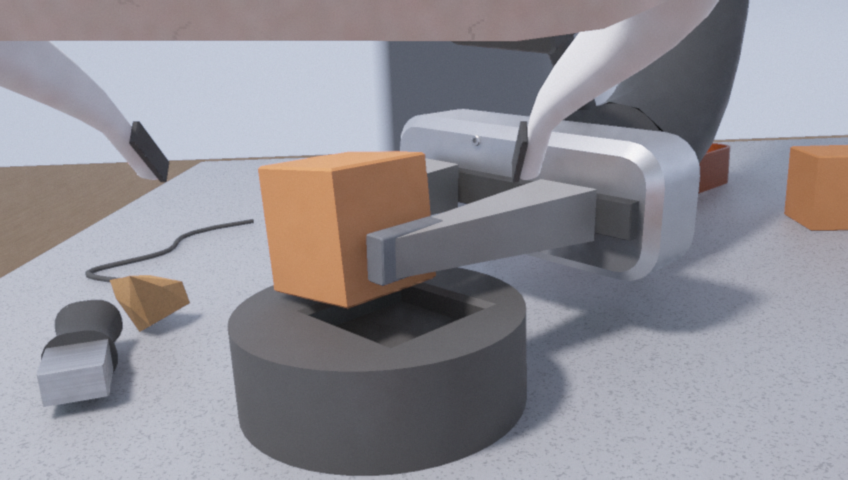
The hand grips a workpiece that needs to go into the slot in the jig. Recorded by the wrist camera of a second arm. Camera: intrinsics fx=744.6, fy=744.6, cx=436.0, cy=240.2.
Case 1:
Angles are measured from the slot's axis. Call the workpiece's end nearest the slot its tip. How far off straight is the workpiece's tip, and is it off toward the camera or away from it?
4°, toward the camera
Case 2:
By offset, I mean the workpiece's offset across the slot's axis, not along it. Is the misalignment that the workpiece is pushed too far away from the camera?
Yes
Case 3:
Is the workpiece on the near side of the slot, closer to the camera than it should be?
No
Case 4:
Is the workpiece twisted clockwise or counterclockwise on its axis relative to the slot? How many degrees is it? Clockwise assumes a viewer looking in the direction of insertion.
Counterclockwise, 1°
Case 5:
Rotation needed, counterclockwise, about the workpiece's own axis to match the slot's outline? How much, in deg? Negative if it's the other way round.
-1
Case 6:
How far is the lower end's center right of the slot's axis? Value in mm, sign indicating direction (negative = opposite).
-13.9
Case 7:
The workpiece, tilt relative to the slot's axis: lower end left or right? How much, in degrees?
Right, 3°
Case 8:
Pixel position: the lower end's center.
(355, 285)
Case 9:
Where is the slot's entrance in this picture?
(396, 307)
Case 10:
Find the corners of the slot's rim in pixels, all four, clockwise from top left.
(304, 310), (400, 278), (488, 304), (391, 344)
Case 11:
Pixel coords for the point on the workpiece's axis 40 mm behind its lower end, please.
(343, 175)
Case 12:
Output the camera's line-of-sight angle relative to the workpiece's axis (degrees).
75°
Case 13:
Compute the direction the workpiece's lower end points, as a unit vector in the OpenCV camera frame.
[0.09, 0.97, 0.21]
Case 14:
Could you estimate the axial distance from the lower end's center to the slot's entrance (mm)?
3.8 mm
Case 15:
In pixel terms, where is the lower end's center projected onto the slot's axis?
(395, 296)
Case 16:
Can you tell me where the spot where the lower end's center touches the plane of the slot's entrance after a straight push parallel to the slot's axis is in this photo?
(356, 295)
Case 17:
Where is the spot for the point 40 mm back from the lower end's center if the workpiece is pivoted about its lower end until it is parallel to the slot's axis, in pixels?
(347, 176)
